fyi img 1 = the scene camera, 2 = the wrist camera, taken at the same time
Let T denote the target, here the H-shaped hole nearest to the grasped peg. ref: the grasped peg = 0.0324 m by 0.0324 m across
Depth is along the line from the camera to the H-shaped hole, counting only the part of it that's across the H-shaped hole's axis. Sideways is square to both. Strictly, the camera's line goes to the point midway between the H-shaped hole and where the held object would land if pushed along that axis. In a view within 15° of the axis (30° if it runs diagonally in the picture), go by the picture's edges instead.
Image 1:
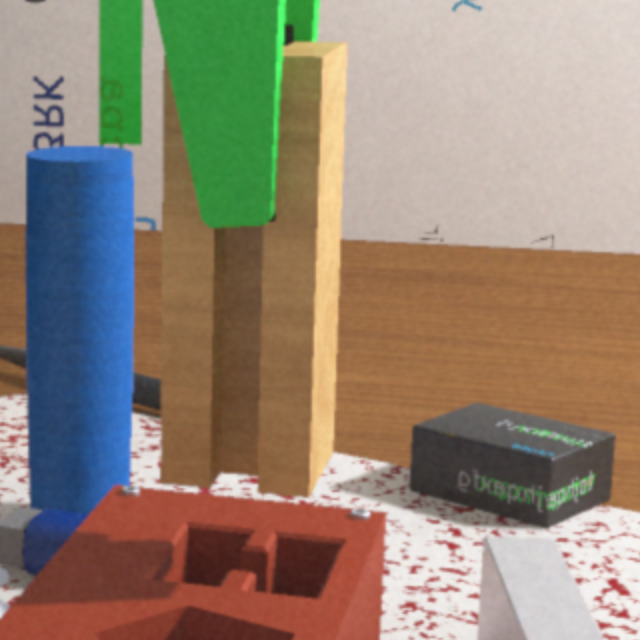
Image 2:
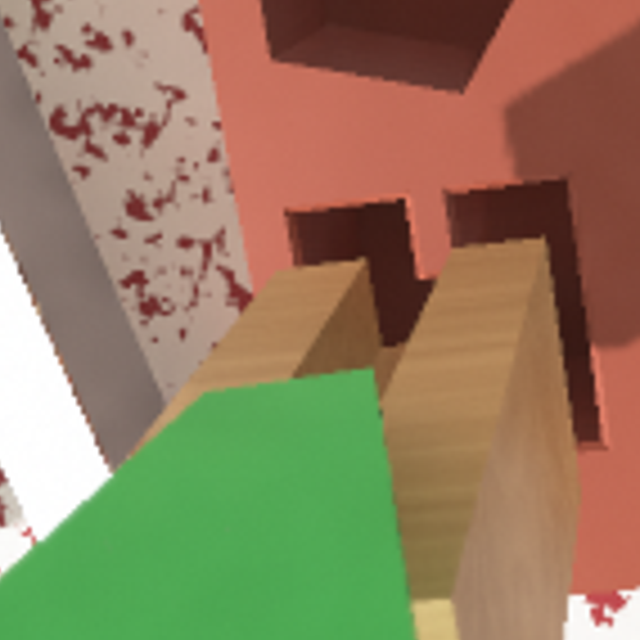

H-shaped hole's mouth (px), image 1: [248, 558]
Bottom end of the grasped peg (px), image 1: [248, 468]
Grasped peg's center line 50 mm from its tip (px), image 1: [253, 248]
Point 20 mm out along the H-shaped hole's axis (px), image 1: [250, 474]
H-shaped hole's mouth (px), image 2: [449, 330]
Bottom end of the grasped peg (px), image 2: [430, 383]
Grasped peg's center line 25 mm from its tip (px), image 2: [400, 460]
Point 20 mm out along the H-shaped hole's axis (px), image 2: [428, 379]
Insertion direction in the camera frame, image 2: [0.08, -0.33, 0.94]
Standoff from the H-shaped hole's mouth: 21.5 mm
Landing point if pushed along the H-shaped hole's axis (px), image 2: [452, 329]
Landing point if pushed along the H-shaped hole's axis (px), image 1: [246, 557]
